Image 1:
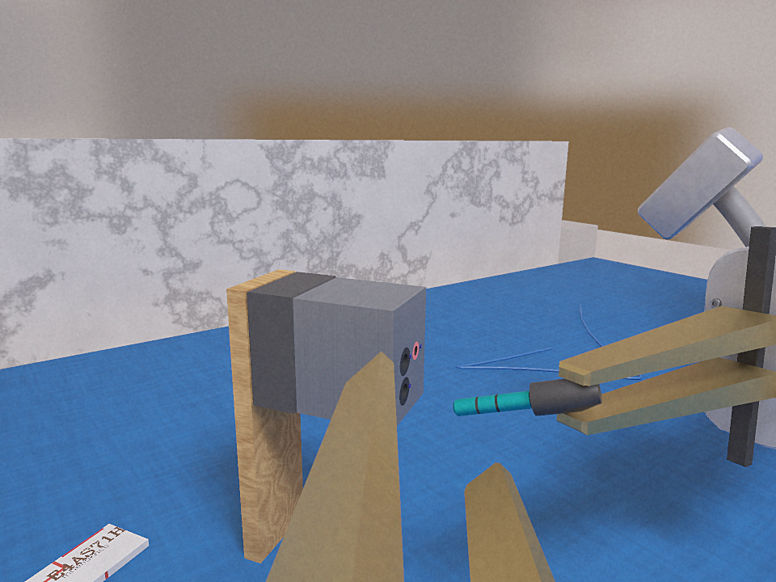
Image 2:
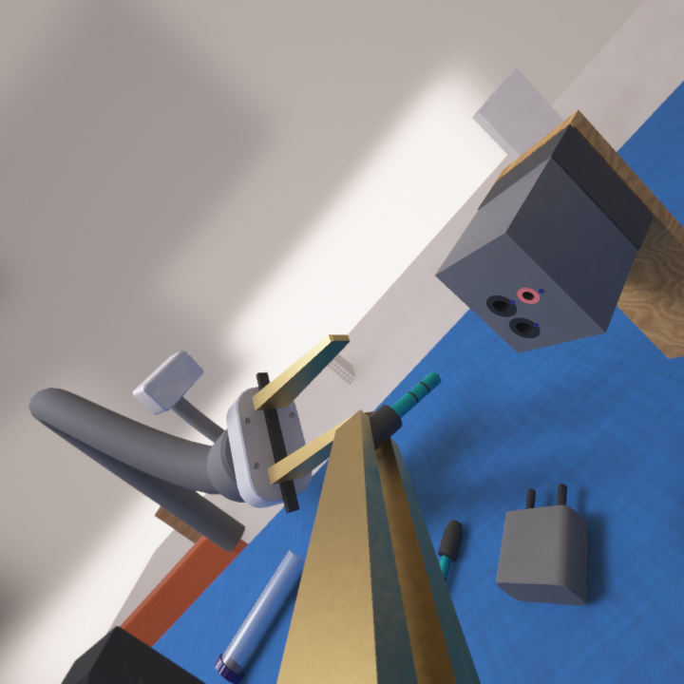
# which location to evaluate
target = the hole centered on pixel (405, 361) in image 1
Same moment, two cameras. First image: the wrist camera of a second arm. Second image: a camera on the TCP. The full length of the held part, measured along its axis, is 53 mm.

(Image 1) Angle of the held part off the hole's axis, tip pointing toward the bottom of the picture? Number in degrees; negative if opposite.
16

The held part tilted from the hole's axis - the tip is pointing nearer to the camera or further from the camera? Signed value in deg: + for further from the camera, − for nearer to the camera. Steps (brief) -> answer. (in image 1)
If it were straight, the held part would be seen about 77° from end-on
It's seen about 70° from end-on
Its rear end leans 77 - 70 = 7° nearer to the camera, so its tip points further from the camera
Answer: 7

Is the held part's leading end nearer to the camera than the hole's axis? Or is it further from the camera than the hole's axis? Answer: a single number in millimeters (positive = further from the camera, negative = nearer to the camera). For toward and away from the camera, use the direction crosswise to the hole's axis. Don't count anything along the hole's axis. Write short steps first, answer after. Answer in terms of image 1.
Image 1: tip at x=455, y=408, hole at x=405, y=361
Image 2: tip at x=436, y=376, hole at x=501, y=306
Let g be the gap along the axis, d the offset away from image 1's camera, and s the offset downward in image 1
s ≈ 15.1 mm
In image 1 it looks 21.4 mm out along the axis: 0.95 g + 0.32 d - 0.01 s = 21.4
In image 2 it looks -9.9 mm across the axis (right is positive): 0.81 d + 0.59 s = -9.9
Solving: g = 30.5 mm, d = -23.2 mm
Answer: -23.2
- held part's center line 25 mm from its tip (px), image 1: x=520, y=400
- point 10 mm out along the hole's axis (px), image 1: x=426, y=364
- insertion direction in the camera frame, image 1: [-0.93, -0.11, 0.35]
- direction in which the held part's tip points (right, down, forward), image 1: [-0.90, 0.19, 0.40]
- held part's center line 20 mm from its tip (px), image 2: x=407, y=402
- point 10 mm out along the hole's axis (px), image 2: x=491, y=323
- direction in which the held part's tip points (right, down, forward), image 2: [0.74, -0.52, 0.43]
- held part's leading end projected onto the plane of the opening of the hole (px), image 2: x=465, y=327
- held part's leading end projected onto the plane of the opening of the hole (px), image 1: x=381, y=394
